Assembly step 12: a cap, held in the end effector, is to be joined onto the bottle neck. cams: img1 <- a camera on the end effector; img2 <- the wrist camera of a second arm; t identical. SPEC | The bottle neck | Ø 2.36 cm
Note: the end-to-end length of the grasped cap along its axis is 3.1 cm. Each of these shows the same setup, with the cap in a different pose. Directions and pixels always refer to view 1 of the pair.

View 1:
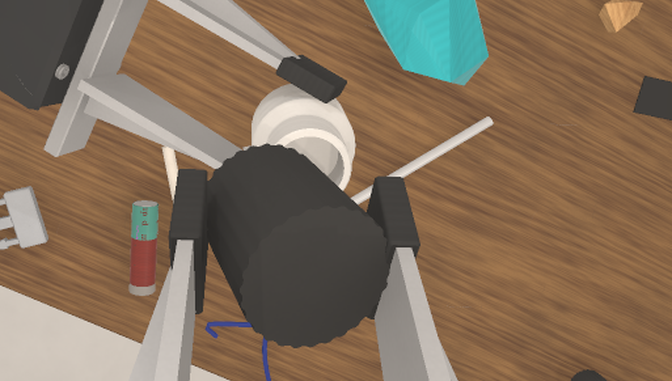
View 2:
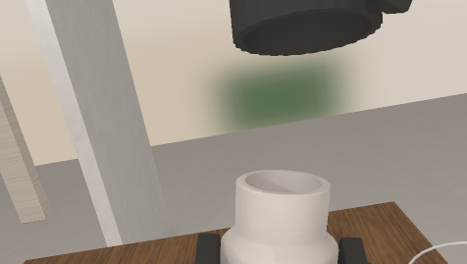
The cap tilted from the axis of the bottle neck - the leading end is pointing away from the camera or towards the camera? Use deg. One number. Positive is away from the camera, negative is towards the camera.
-3

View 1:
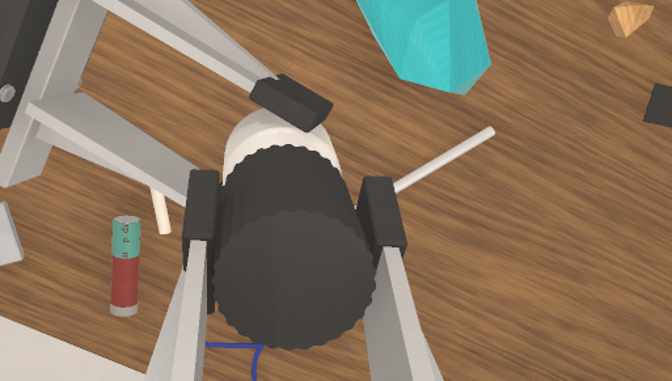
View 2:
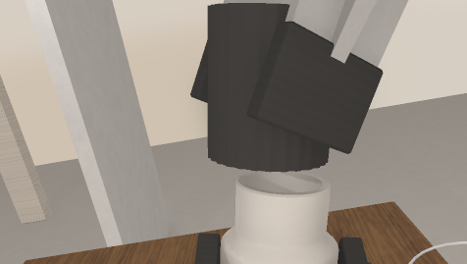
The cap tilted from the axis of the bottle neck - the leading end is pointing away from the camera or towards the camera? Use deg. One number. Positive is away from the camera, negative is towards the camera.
0

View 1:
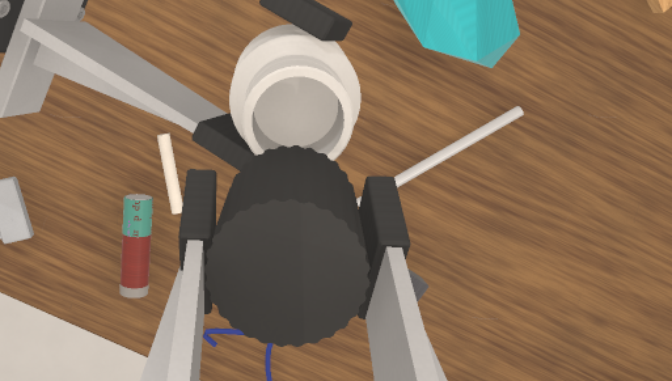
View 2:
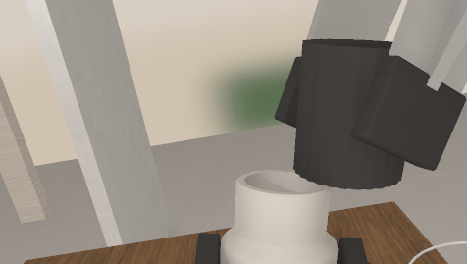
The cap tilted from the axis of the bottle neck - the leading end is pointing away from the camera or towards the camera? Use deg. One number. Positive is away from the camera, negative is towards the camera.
3
